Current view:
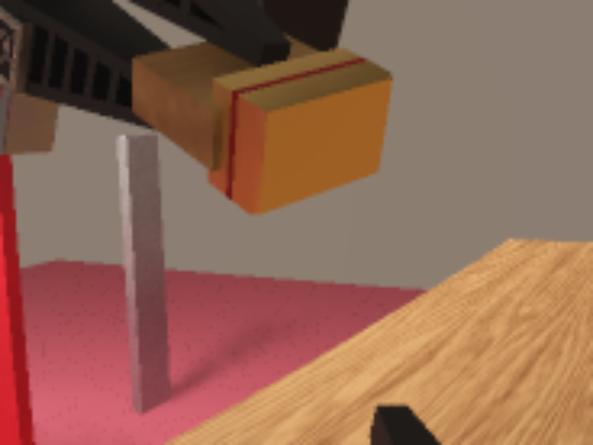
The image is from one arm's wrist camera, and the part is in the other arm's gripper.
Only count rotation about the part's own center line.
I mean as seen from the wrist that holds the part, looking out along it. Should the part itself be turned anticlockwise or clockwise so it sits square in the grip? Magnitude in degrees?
Anticlockwise, 11.3°
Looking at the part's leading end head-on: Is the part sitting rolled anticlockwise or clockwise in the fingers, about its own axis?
Anticlockwise
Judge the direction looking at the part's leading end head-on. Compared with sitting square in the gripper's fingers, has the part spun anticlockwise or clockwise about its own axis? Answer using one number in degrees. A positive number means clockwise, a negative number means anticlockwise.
-11.3
